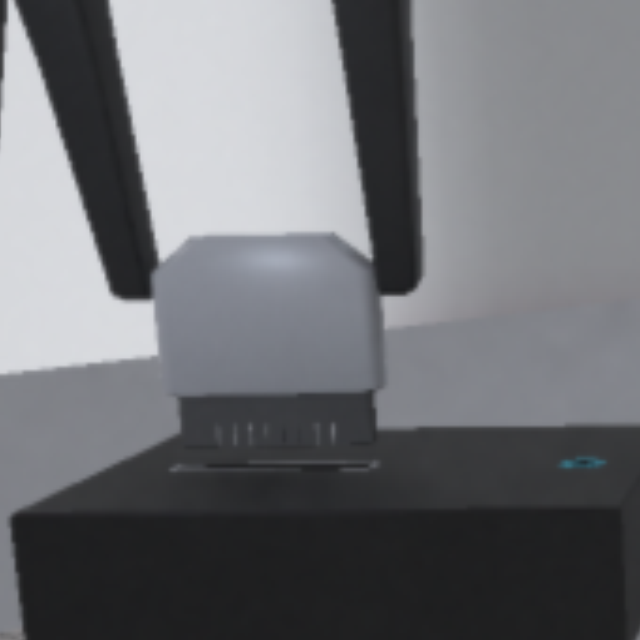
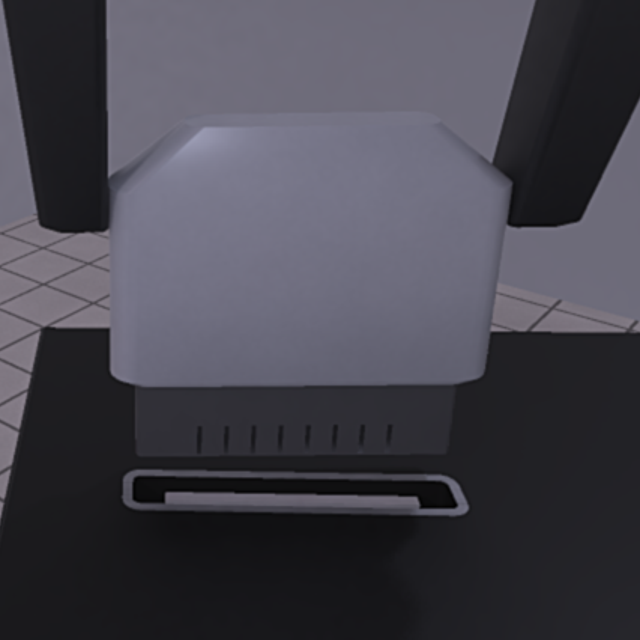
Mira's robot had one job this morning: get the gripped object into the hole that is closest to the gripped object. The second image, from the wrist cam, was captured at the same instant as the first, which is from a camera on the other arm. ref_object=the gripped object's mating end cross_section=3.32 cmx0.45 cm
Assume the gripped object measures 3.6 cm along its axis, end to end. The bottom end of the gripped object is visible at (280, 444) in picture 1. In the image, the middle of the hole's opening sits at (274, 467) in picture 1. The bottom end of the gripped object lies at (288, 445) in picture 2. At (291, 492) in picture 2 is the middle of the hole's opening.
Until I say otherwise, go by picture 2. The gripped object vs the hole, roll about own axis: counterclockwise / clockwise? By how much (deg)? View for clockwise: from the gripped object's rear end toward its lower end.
2° counterclockwise
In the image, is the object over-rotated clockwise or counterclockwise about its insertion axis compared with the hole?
counterclockwise
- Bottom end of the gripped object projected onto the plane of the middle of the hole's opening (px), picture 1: (282, 462)
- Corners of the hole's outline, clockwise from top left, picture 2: (132, 475), (447, 480), (460, 509), (132, 503)
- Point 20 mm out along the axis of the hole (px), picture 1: (264, 351)
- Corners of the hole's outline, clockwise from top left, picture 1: (173, 470), (183, 465), (374, 463), (366, 468)
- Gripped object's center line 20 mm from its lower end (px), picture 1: (270, 330)
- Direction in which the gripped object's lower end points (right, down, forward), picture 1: [0.02, 0.97, 0.23]
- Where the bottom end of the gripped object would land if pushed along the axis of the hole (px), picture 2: (287, 469)
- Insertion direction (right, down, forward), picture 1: [0.02, 0.97, 0.23]
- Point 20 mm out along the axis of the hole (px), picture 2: (303, 322)
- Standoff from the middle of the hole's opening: 3.1 mm
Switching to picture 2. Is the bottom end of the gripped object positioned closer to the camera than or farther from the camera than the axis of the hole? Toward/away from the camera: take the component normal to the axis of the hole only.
Farther
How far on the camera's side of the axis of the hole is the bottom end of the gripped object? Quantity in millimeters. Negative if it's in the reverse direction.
-4.0
